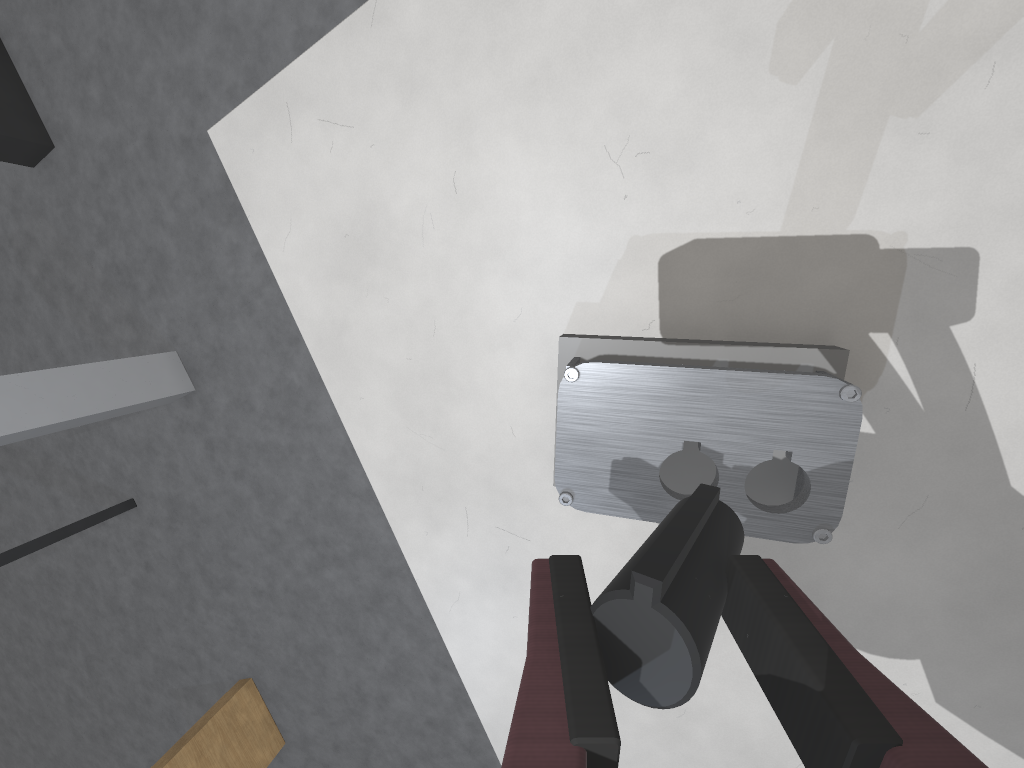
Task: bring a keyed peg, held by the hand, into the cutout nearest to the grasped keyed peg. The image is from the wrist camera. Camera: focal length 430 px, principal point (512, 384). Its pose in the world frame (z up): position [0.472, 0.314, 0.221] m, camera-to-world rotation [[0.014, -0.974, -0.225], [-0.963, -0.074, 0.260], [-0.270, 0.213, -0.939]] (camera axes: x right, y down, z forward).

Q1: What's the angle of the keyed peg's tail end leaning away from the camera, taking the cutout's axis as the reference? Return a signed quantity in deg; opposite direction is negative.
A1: -13
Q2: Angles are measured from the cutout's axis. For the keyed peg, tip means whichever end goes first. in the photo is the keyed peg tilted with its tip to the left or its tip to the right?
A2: right
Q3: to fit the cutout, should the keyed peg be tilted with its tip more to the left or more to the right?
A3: left
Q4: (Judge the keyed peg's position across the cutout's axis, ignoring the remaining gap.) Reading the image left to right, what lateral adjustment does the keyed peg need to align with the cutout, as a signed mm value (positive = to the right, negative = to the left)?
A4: -0.8 mm
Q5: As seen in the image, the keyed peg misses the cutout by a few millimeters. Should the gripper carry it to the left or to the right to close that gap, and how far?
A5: To the left, 0.8 mm
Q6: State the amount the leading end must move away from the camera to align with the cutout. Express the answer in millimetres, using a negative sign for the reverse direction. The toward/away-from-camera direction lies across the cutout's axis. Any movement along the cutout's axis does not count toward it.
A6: -0.6
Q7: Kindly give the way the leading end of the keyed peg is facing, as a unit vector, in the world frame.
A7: [-0.12, -0.32, -0.94]
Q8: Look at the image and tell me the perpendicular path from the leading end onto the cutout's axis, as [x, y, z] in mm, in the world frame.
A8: [0.3, 0.9, 0.0]
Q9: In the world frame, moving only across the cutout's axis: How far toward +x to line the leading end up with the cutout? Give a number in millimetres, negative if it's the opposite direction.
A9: +0.3
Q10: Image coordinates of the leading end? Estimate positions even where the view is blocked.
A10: (705, 528)
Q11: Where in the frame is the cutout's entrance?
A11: (688, 476)
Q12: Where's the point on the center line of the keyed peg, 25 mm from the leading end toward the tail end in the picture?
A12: (688, 559)
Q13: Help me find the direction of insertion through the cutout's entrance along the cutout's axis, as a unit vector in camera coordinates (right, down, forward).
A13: [0.27, -0.21, 0.94]
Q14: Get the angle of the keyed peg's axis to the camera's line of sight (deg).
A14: 23
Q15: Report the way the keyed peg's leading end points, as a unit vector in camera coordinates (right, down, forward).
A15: [0.56, -0.06, 0.83]
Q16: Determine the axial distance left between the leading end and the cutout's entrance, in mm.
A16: 39.2
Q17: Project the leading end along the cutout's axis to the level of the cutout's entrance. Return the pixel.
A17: (690, 477)
